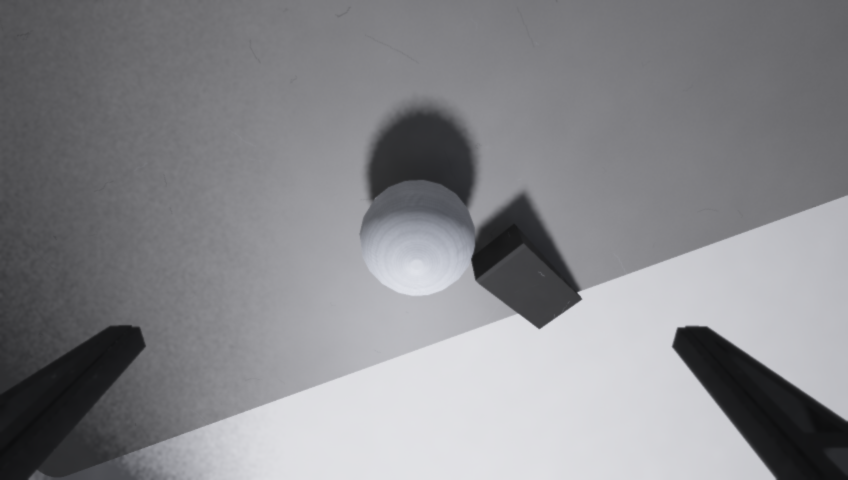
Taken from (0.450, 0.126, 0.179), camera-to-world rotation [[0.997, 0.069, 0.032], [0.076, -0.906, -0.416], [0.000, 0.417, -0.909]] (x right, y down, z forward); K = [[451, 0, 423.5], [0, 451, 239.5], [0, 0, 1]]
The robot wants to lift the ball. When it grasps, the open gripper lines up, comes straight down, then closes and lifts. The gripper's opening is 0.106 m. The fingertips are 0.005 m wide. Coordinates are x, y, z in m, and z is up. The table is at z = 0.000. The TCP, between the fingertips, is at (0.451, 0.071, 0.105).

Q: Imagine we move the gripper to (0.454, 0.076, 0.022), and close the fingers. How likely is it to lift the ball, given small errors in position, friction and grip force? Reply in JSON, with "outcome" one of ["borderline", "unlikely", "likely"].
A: {"outcome": "unlikely"}

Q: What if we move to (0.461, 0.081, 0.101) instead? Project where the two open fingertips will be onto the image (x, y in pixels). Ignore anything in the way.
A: (195, 286) and (727, 287)
